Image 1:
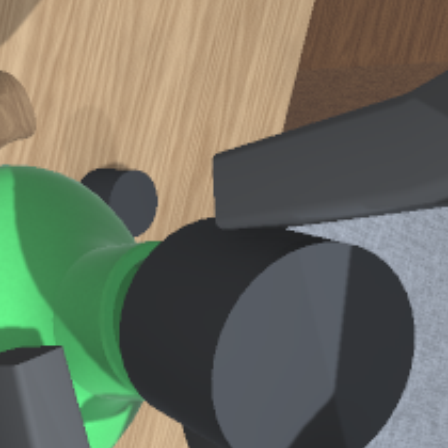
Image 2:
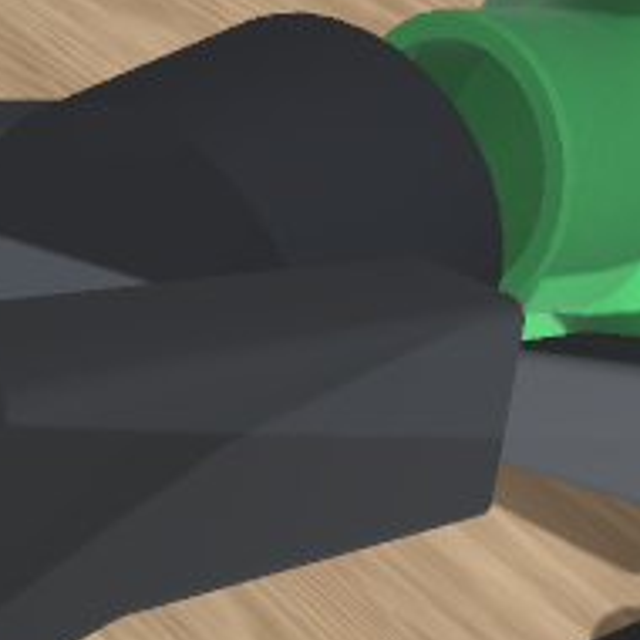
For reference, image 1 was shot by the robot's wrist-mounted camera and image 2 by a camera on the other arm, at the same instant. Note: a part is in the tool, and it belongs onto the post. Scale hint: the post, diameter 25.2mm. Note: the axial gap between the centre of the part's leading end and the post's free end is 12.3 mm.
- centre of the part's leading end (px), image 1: [211, 320]
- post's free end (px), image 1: [163, 320]
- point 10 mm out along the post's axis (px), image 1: [211, 318]
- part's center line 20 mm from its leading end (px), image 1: [300, 356]
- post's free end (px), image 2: [441, 166]
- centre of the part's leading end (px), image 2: [323, 204]
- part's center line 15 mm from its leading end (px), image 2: [201, 274]
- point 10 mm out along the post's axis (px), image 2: [348, 172]
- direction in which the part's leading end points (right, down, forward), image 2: [0.70, -0.30, 0.65]
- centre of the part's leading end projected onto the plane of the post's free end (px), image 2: [438, 195]
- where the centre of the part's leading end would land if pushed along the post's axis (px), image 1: [152, 322]
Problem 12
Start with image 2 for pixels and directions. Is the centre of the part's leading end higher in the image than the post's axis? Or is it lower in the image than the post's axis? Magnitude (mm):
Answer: lower, 2.3 mm
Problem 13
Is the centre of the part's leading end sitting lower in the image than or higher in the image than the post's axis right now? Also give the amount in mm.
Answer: lower, 2.3 mm
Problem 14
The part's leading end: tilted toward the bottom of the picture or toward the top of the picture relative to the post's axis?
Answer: up
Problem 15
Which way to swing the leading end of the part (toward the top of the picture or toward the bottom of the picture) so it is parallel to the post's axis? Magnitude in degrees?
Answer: down, 16°
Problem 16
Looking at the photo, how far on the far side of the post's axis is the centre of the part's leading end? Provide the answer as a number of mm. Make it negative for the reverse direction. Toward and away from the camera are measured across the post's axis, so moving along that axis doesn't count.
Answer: 0.6
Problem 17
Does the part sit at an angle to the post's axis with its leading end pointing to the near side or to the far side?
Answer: far side
